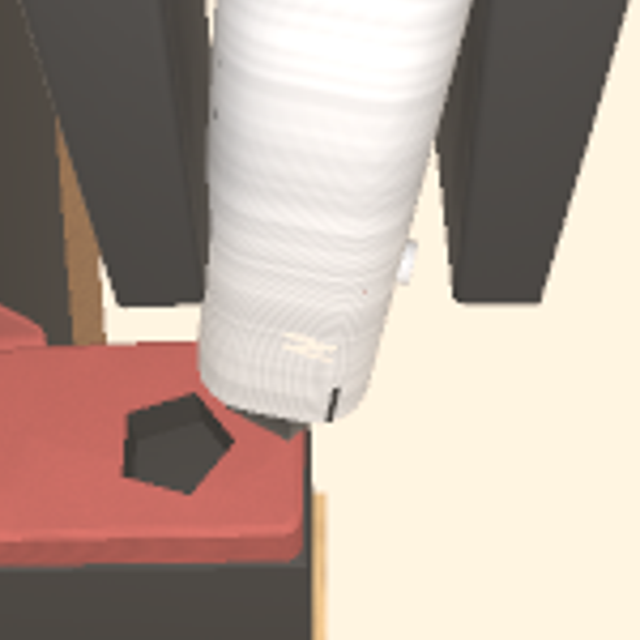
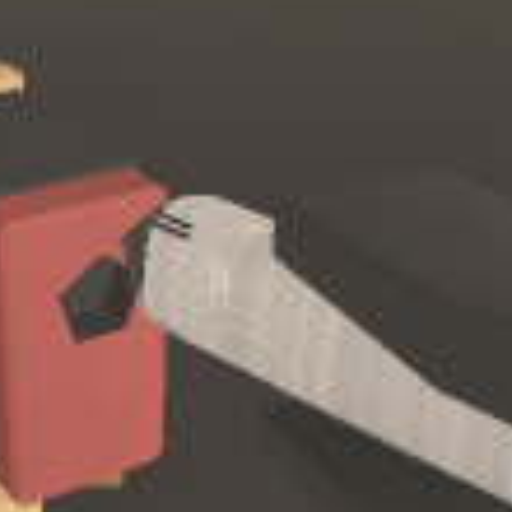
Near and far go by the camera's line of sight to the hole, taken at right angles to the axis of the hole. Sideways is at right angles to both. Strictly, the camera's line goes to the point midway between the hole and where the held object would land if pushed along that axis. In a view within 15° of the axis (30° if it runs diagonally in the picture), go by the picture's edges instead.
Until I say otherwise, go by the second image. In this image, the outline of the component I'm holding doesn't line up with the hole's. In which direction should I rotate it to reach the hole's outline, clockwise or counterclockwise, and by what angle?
Counterclockwise, 11°.
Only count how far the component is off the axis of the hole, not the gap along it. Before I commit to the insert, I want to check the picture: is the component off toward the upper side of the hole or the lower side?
It's off toward the upper side in the picture.
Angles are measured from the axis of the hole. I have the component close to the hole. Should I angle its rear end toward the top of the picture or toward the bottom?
Bottom
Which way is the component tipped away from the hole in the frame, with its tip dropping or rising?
dropping
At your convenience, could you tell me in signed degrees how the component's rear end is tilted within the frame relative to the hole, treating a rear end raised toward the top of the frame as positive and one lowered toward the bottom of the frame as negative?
+7°
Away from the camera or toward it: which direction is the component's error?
Toward the camera.
